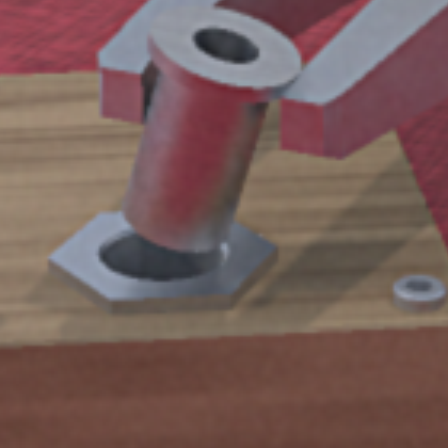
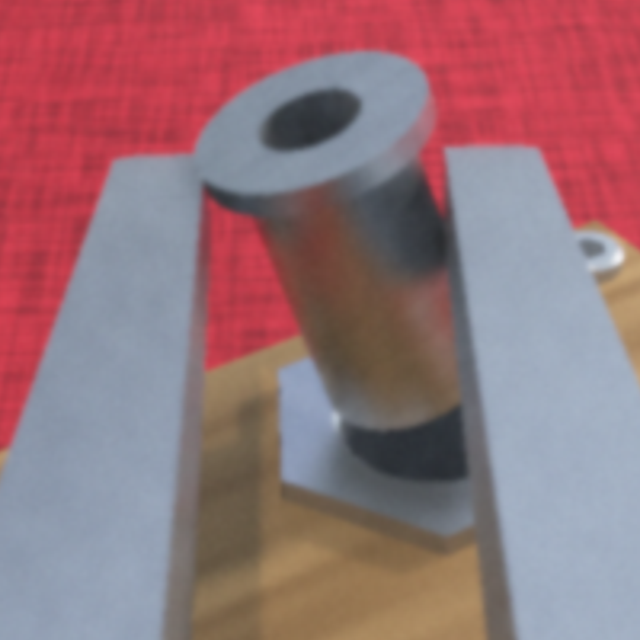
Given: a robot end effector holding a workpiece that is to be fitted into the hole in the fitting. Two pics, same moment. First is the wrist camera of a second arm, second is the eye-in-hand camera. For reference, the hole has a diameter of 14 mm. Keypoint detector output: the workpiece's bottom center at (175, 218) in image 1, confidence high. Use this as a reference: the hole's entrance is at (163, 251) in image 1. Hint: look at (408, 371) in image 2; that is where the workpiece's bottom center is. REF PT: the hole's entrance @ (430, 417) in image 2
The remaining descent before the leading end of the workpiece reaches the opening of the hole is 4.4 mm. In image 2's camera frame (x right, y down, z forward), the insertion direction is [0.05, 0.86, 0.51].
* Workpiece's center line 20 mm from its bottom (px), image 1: (219, 69)
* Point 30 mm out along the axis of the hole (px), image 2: (432, 71)
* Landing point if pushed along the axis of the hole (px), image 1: (176, 254)
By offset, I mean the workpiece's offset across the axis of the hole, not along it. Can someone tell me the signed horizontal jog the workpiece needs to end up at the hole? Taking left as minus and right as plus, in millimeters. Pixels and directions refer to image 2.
+2 mm
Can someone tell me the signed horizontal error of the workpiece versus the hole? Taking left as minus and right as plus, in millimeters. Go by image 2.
-2 mm
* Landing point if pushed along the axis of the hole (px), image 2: (408, 418)
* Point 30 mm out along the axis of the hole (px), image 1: (156, 5)
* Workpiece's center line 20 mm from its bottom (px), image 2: (323, 155)
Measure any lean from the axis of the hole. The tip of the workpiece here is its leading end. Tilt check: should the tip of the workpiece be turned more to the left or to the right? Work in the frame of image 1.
right
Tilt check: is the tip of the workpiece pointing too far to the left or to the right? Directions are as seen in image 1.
left
